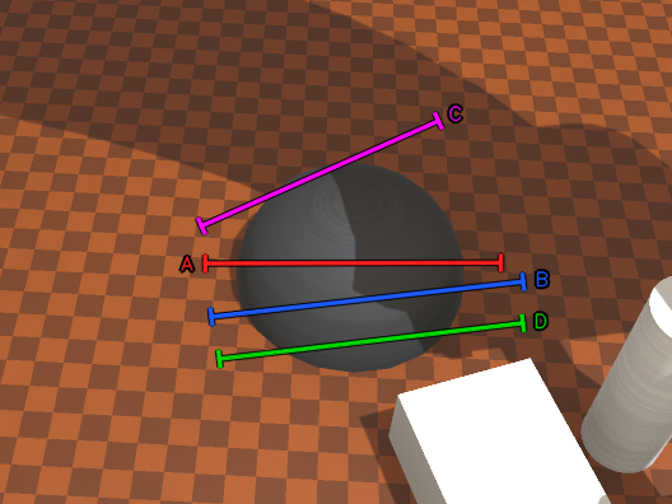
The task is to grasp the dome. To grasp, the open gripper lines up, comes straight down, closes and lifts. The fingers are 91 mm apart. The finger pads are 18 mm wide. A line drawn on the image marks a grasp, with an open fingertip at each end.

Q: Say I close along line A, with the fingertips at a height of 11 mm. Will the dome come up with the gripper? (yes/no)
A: yes
